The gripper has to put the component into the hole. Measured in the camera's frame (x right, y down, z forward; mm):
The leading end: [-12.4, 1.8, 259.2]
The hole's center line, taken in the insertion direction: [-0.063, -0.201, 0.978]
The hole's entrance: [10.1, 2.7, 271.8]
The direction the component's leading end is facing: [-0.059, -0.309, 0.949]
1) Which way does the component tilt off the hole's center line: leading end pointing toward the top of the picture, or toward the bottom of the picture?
up
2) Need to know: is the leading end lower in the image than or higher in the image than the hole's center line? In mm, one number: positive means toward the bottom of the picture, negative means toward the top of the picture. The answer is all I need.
-3.5
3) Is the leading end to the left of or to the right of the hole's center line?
left
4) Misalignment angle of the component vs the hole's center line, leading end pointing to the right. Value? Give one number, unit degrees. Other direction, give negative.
0
